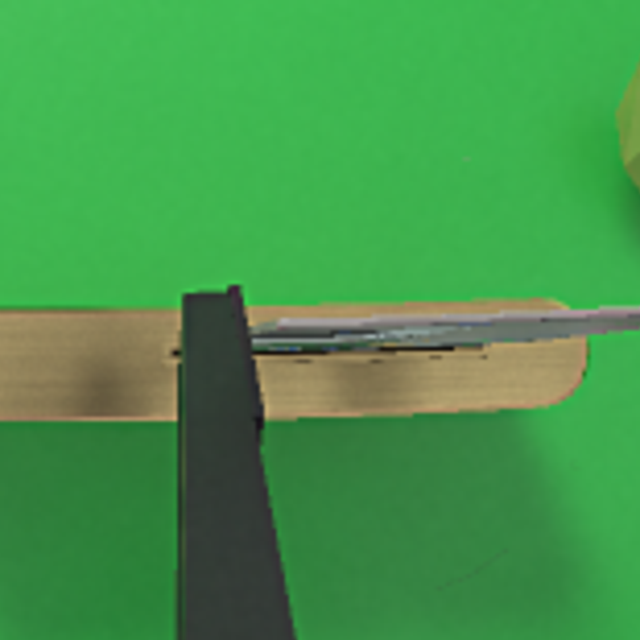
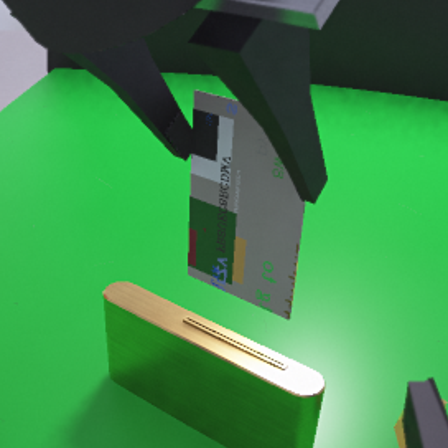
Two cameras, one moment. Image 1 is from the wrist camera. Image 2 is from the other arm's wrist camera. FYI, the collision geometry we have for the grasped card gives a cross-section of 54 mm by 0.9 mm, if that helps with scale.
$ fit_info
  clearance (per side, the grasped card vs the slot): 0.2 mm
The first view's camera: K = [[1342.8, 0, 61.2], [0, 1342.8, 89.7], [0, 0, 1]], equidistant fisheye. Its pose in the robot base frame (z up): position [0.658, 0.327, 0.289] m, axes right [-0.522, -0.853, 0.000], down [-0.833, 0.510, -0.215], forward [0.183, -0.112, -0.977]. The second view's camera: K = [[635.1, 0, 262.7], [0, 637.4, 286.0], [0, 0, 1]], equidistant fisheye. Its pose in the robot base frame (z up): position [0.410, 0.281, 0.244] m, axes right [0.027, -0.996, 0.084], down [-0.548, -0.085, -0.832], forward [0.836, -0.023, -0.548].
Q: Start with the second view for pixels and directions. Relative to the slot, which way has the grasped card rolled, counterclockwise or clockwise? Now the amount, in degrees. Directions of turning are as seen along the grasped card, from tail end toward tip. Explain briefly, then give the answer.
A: Across its tip, its midline runs from (190, 275) to (286, 319)
Matched to the slot, that would run from (190, 275) to (286, 319)
So it's rolled about 0°
So: 0°
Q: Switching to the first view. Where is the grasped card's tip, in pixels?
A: (362, 345)
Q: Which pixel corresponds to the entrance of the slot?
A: (331, 350)
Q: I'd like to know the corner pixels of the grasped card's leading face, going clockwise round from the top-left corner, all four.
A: (194, 345), (521, 336), (521, 342), (194, 351)
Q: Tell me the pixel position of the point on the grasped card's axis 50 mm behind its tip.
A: (457, 332)
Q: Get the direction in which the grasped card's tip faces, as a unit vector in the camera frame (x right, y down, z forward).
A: [0.00, 0.21, 0.98]
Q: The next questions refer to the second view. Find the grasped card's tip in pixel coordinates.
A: (236, 296)
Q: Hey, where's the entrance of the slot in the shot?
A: (233, 340)
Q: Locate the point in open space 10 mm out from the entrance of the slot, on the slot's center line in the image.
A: (234, 323)
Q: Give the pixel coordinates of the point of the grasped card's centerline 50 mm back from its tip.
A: (244, 191)
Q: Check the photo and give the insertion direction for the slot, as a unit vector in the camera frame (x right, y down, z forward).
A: [-0.08, 0.83, 0.55]
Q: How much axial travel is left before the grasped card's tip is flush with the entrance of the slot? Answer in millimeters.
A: 24.4 mm
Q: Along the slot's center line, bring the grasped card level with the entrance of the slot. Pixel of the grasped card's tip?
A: (233, 340)
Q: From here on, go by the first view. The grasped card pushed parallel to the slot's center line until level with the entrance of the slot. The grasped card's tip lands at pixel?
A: (330, 349)
